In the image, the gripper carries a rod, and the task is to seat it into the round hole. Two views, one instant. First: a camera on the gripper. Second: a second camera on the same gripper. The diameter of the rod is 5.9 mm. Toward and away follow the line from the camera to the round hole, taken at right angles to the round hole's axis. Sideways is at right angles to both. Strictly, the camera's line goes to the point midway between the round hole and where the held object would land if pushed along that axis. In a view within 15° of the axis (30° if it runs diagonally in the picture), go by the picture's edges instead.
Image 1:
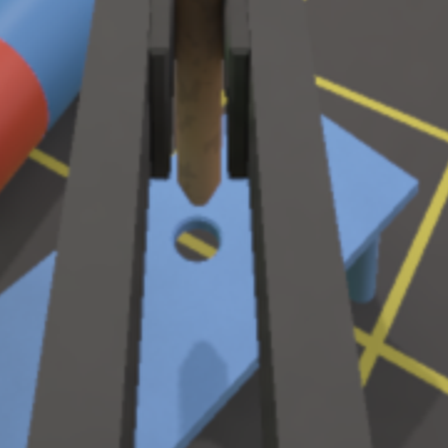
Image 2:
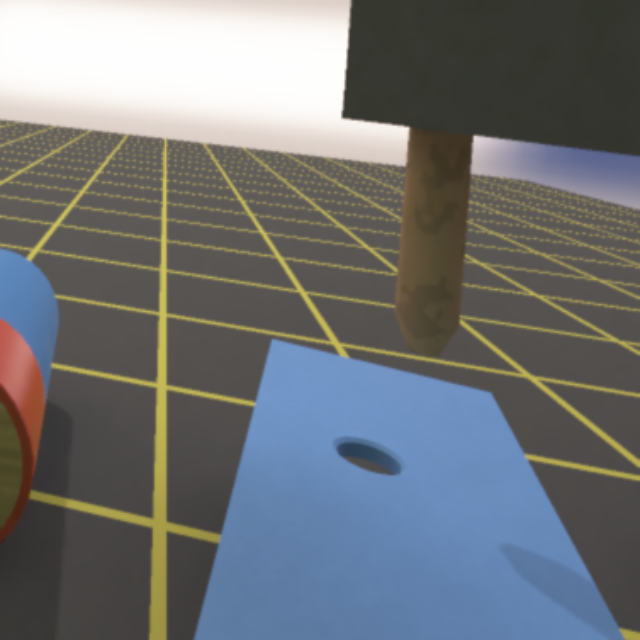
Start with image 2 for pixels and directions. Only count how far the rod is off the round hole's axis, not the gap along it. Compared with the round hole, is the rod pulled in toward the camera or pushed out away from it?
Pulled in
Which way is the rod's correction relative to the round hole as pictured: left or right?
Left
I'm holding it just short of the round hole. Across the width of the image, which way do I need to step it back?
To the left.
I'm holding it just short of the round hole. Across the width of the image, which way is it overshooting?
To the right.
